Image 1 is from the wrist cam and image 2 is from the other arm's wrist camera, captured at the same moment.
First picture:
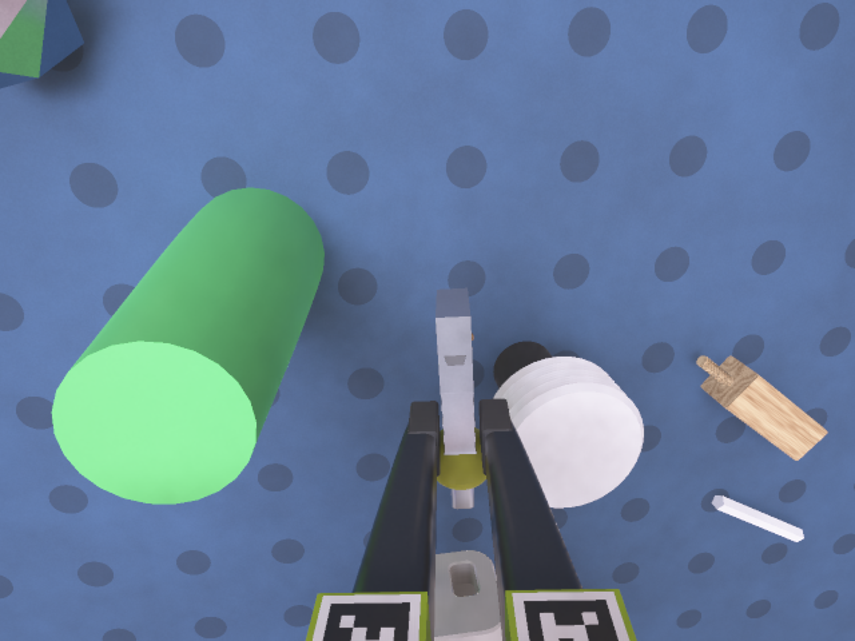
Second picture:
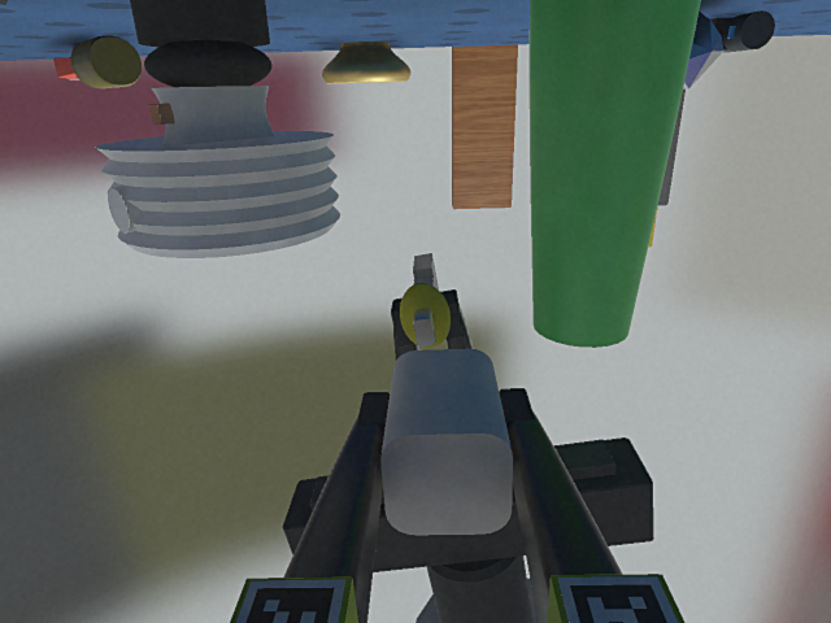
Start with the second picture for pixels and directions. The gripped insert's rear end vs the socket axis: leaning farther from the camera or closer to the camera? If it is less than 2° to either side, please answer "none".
none
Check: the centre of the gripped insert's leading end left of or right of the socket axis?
left
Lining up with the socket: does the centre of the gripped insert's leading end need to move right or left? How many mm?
1.3 mm right
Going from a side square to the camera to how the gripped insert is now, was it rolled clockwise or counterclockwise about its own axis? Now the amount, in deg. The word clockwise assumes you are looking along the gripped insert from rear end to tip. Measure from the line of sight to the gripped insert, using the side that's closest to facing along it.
13° clockwise
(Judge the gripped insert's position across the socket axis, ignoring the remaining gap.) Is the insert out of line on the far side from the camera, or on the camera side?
On the camera side, 3.1 mm.
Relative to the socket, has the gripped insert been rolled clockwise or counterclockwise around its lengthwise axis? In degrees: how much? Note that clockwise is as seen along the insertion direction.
8° clockwise
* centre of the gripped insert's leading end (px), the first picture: (462, 496)
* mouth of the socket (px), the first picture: (463, 578)
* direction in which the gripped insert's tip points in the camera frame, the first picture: [0.07, 0.93, 0.37]
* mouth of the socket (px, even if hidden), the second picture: (426, 381)
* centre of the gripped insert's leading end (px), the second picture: (424, 333)
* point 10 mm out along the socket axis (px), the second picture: (427, 365)
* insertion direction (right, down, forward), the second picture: [-0.03, 0.39, -0.92]
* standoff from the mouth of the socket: 27.8 mm
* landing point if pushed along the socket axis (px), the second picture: (422, 372)
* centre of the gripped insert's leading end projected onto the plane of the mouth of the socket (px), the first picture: (465, 569)
